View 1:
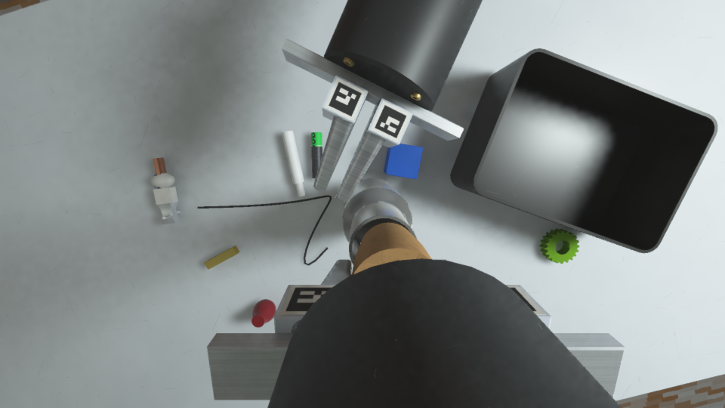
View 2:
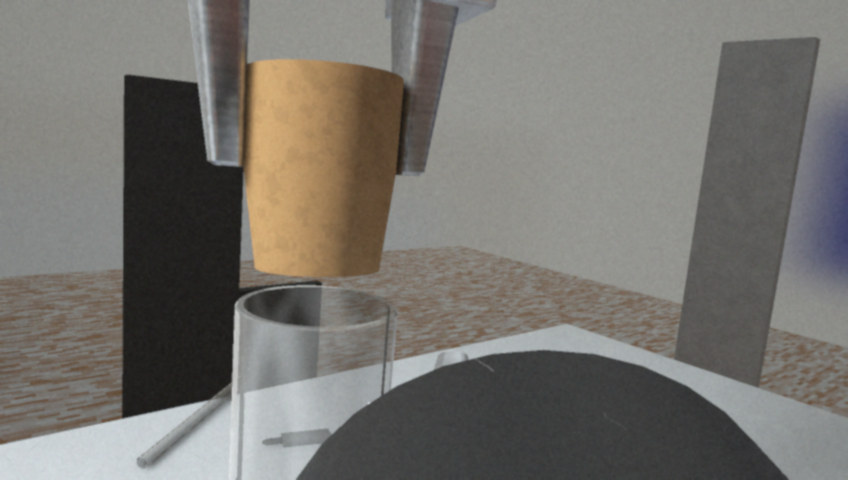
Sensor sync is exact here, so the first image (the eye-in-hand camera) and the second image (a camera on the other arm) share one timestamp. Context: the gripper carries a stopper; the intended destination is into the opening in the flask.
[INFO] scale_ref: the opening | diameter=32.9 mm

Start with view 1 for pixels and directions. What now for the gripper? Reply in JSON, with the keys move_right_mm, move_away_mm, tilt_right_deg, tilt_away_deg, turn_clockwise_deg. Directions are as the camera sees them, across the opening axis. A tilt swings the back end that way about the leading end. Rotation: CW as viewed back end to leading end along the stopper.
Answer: {"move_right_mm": -2.1, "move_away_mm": 2.5, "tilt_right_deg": 1, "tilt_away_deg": -5, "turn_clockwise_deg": 0}

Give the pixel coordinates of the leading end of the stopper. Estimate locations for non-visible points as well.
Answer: (387, 248)

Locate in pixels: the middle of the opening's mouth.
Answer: (383, 249)

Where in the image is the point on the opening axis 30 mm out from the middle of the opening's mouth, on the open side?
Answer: (388, 269)

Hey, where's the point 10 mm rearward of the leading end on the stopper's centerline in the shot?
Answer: (389, 257)

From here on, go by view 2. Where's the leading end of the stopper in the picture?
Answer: (318, 268)

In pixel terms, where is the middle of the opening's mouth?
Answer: (318, 304)

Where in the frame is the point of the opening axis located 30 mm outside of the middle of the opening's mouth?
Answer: (325, 173)

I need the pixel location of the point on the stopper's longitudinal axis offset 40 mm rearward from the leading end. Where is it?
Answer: (323, 84)

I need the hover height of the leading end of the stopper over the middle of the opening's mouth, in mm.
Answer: 9.2 mm

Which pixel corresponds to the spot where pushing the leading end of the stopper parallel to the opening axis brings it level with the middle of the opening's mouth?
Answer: (315, 308)

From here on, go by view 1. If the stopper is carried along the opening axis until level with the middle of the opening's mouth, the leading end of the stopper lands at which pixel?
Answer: (386, 243)

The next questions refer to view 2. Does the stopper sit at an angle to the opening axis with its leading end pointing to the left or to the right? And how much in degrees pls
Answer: right, 1°

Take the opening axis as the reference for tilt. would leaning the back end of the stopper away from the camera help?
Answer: no

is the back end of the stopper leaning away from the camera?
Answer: yes
